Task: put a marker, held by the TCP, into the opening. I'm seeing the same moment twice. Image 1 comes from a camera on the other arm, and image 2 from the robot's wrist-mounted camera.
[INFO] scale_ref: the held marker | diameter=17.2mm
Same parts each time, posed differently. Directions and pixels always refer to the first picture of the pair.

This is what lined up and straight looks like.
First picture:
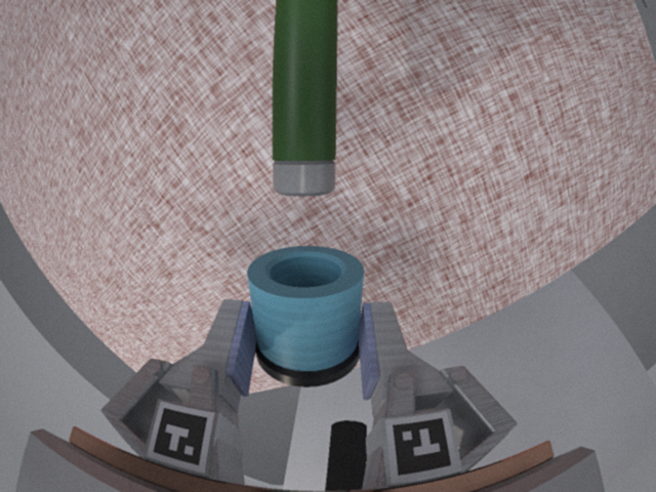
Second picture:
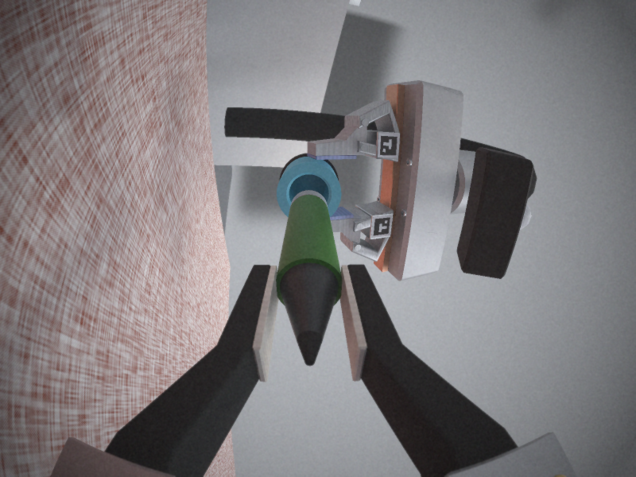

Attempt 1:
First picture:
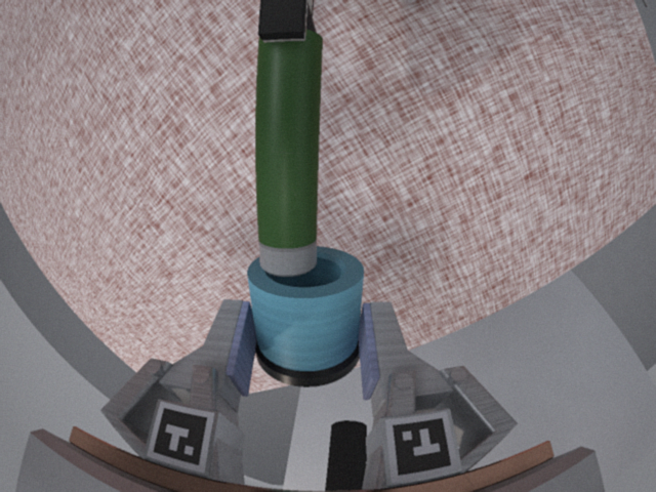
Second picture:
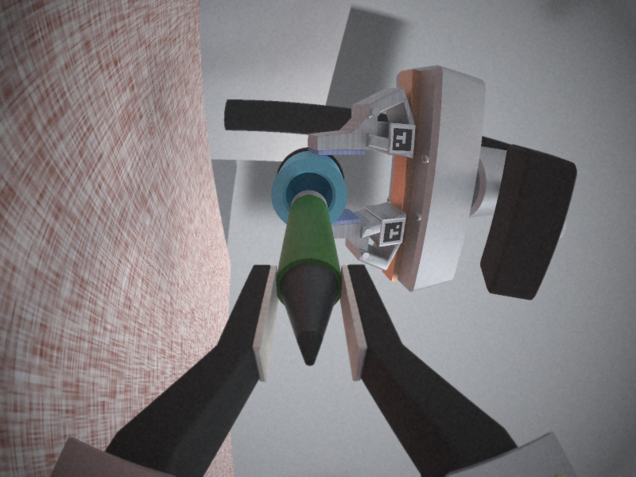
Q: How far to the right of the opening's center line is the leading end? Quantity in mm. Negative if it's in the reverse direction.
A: -5.2
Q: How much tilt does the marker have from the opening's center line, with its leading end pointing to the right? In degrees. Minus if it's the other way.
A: -1
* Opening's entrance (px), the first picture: (305, 266)
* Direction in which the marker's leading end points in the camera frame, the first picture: [-0.03, 0.92, 0.38]
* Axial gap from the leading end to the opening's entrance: 0.7 mm

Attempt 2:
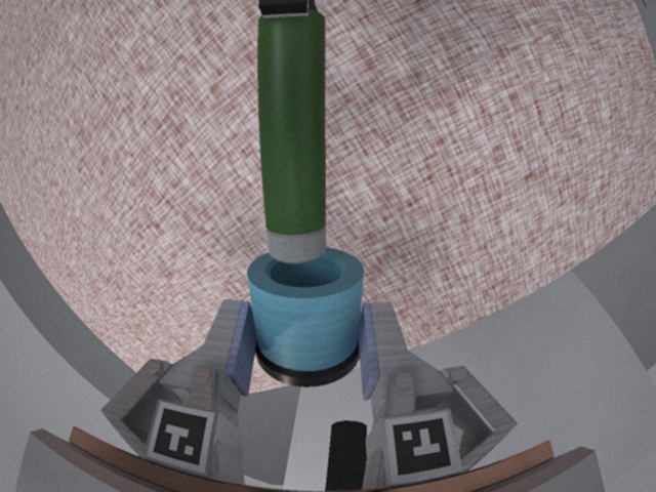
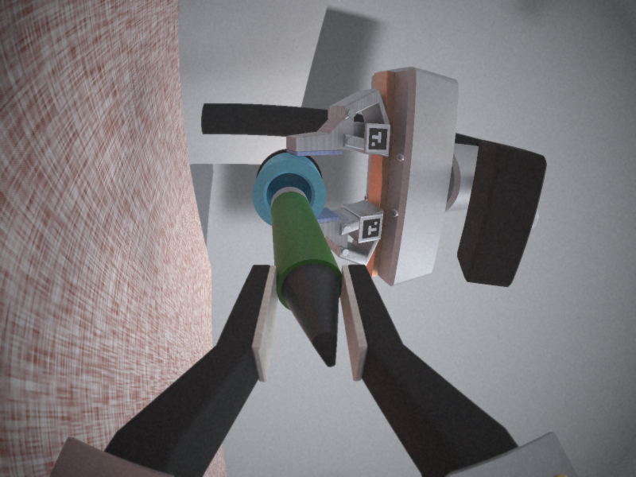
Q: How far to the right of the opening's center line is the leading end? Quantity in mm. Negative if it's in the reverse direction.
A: -2.3
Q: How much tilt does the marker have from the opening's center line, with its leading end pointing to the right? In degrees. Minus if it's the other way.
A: +1
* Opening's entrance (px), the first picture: (305, 266)
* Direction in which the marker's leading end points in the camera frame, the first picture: [0.00, 0.90, 0.44]
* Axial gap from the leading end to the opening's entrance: 5.2 mm

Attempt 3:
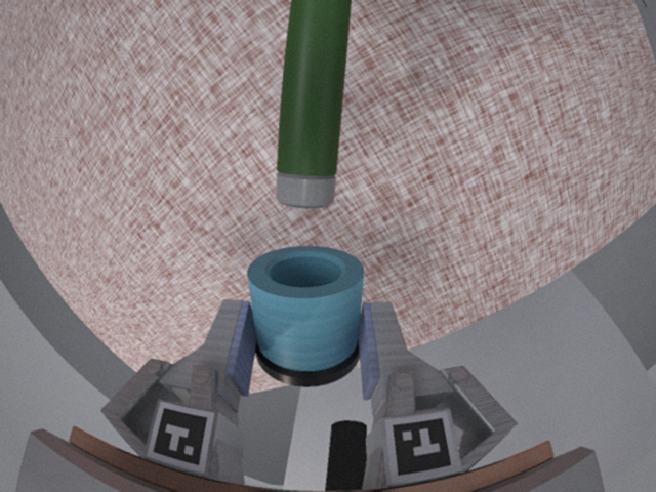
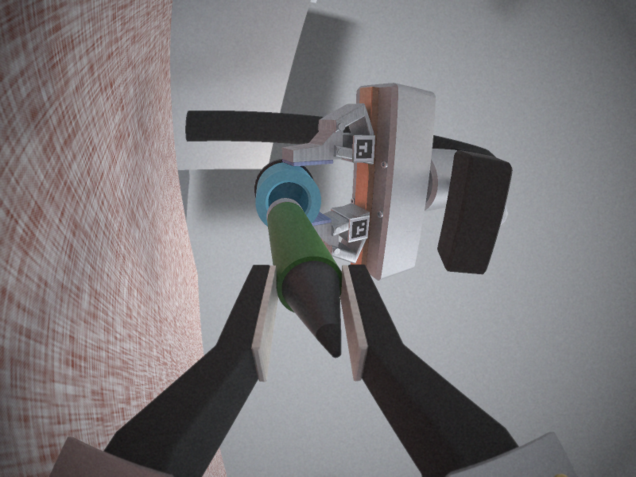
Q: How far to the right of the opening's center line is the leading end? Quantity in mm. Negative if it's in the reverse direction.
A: +0.2
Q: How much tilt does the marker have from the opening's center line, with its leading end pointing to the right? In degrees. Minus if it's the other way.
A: -4
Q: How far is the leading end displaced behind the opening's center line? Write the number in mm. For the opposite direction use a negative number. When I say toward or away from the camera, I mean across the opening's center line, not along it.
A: +3.6
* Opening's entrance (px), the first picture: (305, 266)
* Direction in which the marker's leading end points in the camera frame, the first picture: [-0.08, 0.92, 0.38]
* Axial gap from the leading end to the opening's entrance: 19.3 mm

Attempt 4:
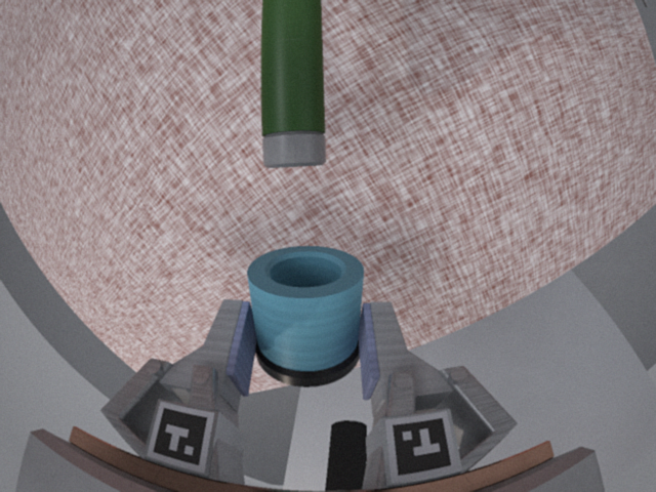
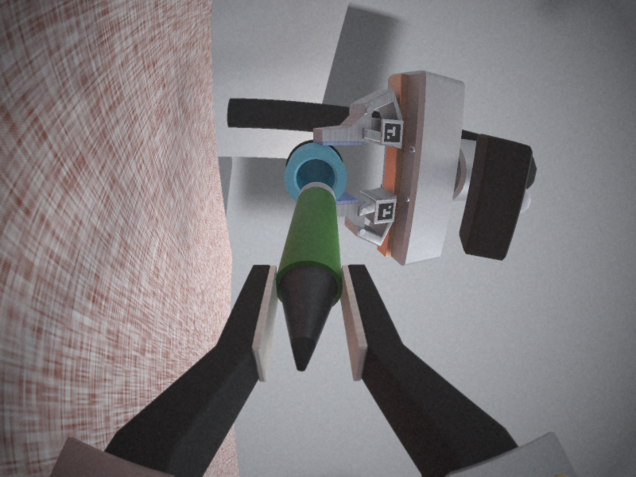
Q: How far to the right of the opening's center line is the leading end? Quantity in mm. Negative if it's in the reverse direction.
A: -2.5
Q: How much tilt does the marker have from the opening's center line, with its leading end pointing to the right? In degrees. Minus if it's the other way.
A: +2
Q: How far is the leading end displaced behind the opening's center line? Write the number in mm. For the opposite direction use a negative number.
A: +0.4
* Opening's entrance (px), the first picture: (305, 266)
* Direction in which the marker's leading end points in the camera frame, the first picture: [0.03, 0.95, 0.31]
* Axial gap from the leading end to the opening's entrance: 30.0 mm

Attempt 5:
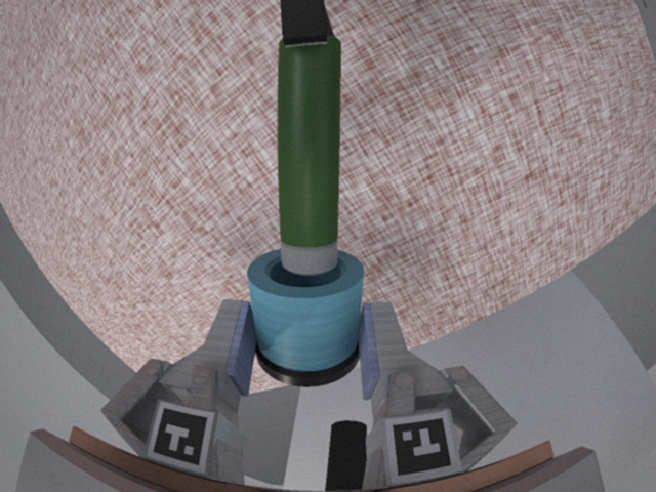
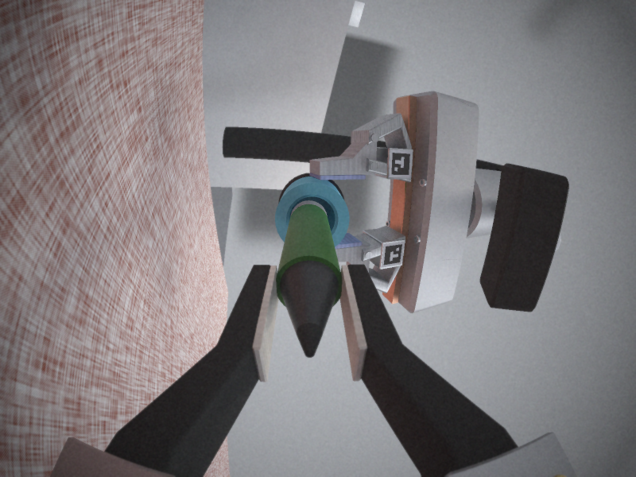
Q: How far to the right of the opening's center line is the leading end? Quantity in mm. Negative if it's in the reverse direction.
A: +1.3
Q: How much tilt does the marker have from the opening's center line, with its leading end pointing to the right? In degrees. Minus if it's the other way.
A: 0
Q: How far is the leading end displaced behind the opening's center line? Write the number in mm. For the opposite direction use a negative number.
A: +1.5
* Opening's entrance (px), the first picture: (305, 266)
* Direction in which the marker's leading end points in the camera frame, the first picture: [-0.01, 0.93, 0.36]
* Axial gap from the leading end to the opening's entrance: 0.2 mm
